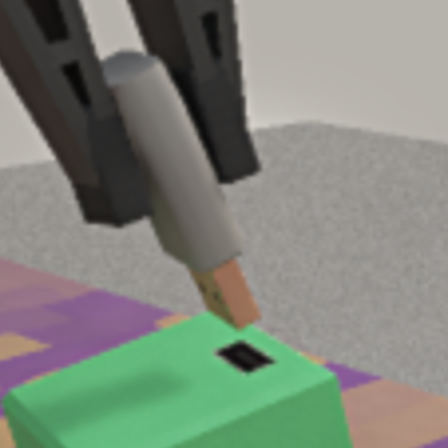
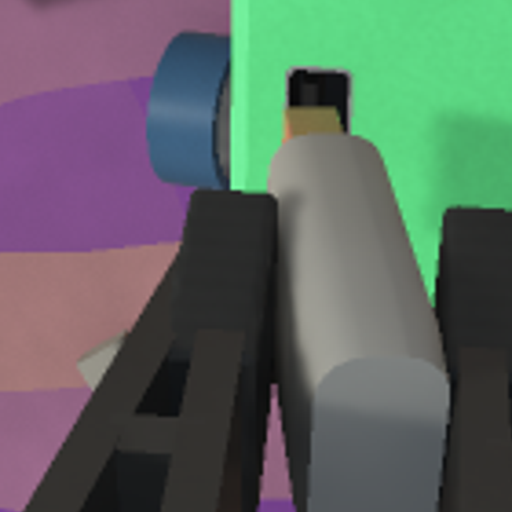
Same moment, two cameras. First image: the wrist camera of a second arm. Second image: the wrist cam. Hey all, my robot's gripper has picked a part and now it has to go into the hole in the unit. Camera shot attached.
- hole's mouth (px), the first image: [243, 356]
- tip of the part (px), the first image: [235, 315]
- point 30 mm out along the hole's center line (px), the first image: [199, 178]
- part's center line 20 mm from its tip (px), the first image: [184, 205]
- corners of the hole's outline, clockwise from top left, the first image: [212, 352], [241, 340], [276, 362], [246, 374]
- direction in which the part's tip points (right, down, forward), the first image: [0.39, 0.82, 0.42]
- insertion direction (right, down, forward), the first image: [0.23, 0.90, 0.36]
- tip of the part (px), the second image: [307, 170]
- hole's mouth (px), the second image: [317, 136]
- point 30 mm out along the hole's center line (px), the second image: [283, 302]
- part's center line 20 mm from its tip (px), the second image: [333, 285]
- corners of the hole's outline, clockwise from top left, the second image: [289, 69], [349, 72], [343, 201], [286, 198]
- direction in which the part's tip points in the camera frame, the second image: [-0.12, -0.59, 0.80]
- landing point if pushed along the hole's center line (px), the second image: [313, 137]
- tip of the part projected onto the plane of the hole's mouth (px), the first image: [245, 356]

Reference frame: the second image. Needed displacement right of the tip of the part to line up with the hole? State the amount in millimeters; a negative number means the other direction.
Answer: 0.3

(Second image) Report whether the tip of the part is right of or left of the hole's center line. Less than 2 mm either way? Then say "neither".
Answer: neither

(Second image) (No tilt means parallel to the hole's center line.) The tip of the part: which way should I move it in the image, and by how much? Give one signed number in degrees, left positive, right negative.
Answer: -10°
